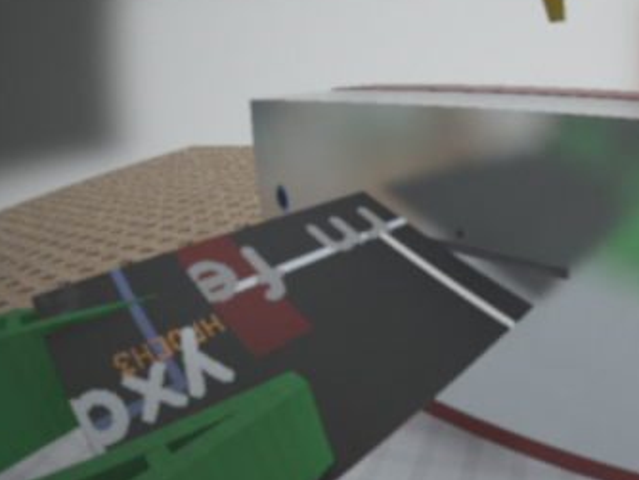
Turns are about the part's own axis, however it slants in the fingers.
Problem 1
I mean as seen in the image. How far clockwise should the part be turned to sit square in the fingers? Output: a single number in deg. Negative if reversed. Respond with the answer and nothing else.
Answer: -21
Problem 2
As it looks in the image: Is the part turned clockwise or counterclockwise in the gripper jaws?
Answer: clockwise
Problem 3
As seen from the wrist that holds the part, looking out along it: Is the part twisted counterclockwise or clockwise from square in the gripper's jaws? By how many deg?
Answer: 21° clockwise
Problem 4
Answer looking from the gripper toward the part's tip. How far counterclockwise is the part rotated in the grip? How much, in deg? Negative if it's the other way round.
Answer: -21
